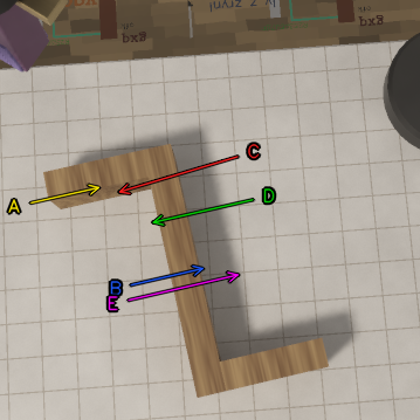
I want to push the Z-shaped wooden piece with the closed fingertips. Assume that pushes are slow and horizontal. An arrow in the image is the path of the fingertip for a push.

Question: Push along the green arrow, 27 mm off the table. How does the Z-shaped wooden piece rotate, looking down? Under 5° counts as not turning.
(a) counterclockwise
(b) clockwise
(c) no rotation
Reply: a

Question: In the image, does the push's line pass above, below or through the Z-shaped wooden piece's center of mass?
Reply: Above it

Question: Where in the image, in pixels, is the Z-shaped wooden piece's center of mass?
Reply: (185, 270)
